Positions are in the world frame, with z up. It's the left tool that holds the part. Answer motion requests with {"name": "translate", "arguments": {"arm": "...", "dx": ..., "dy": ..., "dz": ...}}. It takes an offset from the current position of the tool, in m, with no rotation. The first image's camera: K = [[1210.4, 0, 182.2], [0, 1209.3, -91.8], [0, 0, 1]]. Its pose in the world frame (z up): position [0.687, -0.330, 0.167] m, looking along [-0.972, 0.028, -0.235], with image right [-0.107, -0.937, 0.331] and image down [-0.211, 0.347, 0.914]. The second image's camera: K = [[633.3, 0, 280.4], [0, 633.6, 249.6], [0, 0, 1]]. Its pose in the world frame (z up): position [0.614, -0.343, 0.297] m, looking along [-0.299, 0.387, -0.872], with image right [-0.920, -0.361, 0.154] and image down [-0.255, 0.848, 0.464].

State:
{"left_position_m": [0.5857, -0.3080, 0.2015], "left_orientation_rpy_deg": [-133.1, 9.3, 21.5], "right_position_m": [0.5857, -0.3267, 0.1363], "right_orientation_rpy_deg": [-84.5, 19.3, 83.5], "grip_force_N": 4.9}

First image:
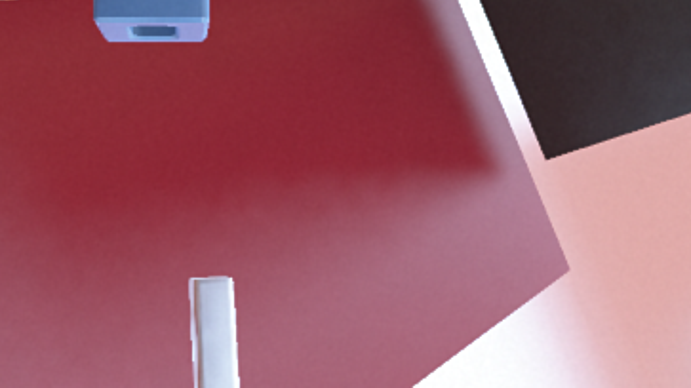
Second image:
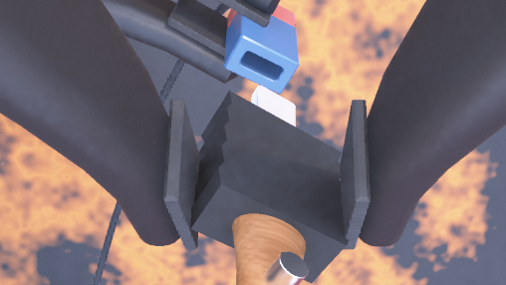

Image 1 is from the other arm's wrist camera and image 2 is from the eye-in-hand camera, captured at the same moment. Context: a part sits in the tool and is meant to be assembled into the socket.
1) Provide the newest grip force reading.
4.9 N
